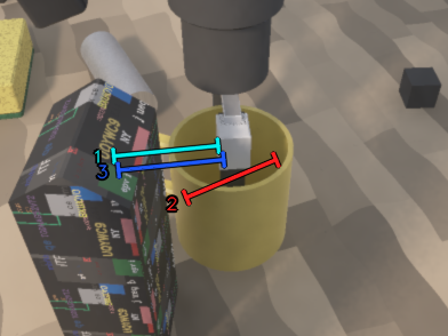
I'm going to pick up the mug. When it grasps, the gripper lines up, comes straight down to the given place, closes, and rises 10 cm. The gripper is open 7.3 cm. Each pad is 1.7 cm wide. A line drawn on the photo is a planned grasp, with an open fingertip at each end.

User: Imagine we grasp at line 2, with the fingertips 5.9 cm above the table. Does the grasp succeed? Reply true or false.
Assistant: false
